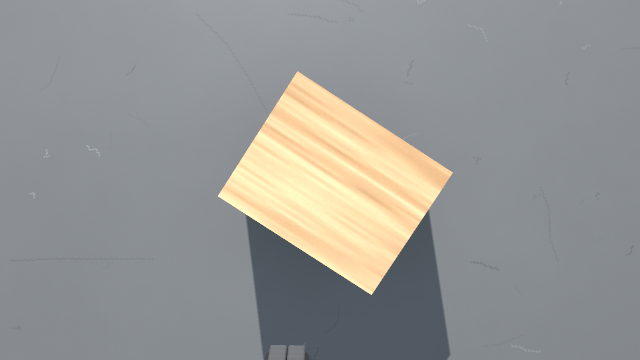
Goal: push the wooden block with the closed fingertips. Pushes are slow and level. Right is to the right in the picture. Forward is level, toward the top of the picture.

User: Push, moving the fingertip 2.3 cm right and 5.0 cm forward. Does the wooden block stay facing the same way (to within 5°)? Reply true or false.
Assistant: false
